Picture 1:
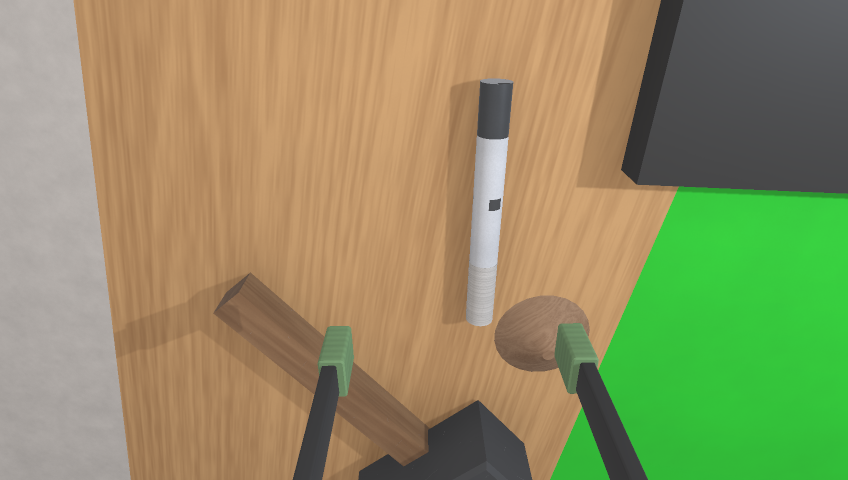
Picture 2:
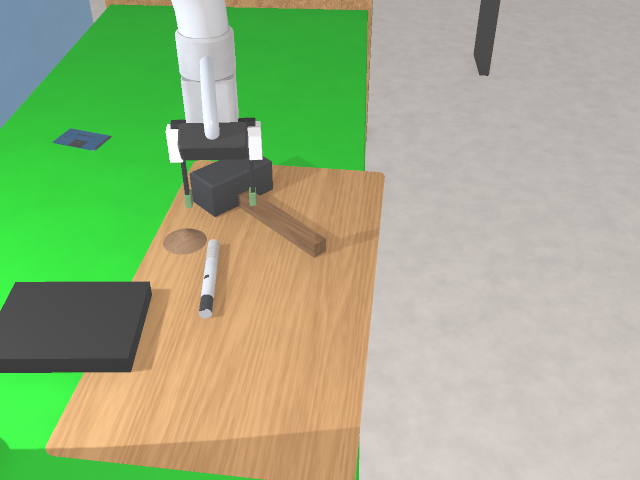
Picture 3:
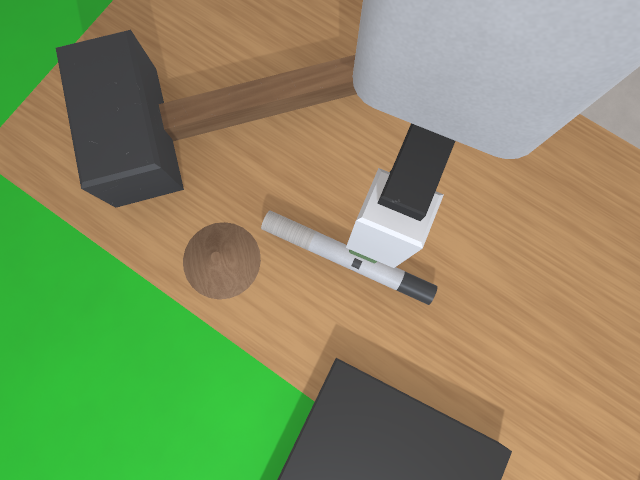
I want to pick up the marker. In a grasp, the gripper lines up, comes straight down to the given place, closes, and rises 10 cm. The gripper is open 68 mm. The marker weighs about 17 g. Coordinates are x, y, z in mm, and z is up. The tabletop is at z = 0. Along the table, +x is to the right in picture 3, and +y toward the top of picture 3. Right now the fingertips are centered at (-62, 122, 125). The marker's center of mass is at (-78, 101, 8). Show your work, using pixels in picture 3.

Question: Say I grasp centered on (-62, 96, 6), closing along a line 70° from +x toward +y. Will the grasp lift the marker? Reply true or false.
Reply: Open fingertips: (352, 305) and (381, 223)
Their height above the table: 6 mm
Way in: clear.
The fingers overlap it by 10 mm from their tips.
Width at the pads: 16 mm
Once gripped, the pads press on it head-on.
Weight: about 17 g
Center of mass: (347, 256), 16 mm horizontally from the middle of where it's gripped
The pads can hold that.
Answer: true
